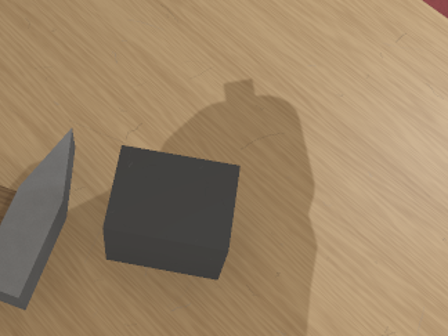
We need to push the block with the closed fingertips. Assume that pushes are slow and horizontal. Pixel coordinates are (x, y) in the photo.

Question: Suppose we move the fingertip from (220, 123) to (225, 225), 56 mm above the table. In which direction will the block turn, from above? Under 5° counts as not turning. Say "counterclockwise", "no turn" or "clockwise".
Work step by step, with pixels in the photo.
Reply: In the photo, it goes mostly down.
The center of mass is at (170, 214). Projected to the push's height, it's at (172, 200).
The push's line passes right of the center of mass.
Pushing down, right of the center of mass, turns it clockwise.
Answer: clockwise
